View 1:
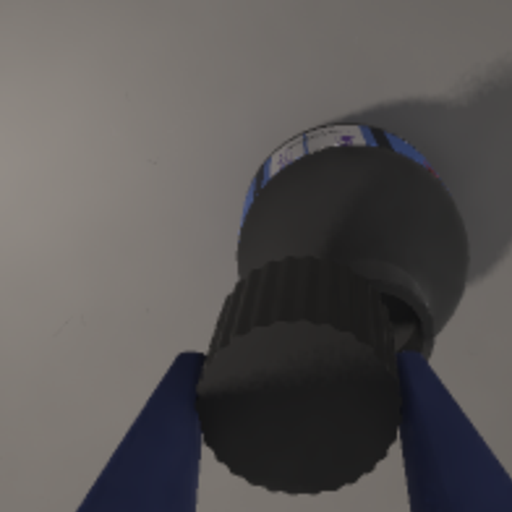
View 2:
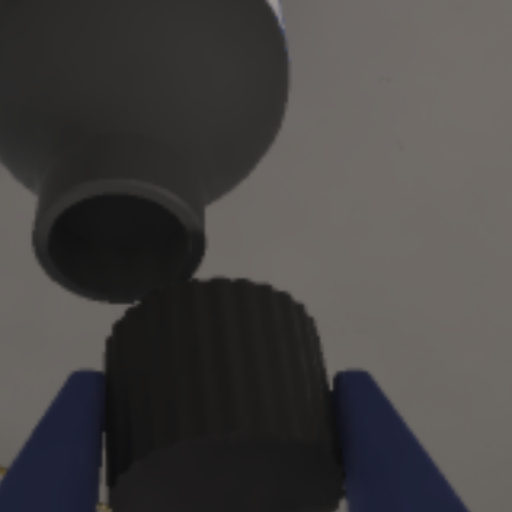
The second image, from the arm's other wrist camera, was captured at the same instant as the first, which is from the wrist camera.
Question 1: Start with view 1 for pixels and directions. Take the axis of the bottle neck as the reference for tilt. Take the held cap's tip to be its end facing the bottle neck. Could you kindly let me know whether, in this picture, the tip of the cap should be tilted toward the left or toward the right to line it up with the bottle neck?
The tip should be tilted toward the left.
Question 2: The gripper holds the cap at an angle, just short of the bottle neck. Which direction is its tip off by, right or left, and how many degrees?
Right, 3 degrees
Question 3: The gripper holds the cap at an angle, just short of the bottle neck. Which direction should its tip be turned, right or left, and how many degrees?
Left, 3 degrees
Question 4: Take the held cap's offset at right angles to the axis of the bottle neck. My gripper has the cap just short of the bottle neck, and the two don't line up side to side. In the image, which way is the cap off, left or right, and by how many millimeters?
Left, 13 mm
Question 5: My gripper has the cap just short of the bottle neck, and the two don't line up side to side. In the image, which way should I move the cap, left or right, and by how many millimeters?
Right, 13 mm
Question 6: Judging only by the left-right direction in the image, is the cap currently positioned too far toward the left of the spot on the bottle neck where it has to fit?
Yes
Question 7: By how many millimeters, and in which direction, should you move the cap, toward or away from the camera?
10 mm away from the camera
